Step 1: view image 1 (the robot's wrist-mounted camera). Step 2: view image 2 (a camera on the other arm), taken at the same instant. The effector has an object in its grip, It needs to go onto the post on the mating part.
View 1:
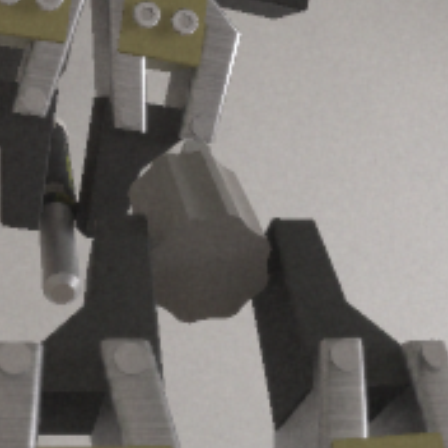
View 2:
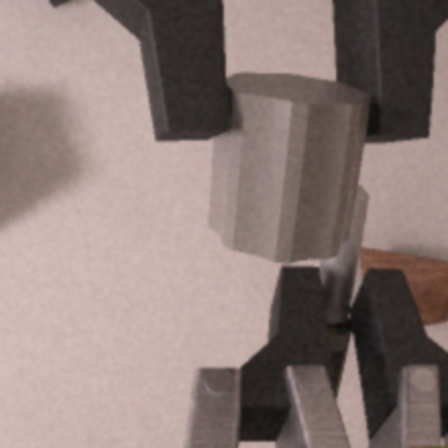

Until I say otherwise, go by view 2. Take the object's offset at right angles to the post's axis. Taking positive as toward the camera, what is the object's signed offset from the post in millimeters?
+27.5 mm
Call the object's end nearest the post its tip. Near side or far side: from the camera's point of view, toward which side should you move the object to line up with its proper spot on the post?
Far side
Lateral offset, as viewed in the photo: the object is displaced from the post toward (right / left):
Left
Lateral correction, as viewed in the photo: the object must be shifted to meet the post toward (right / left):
Right
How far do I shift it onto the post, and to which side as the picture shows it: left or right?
10.8 mm to the right
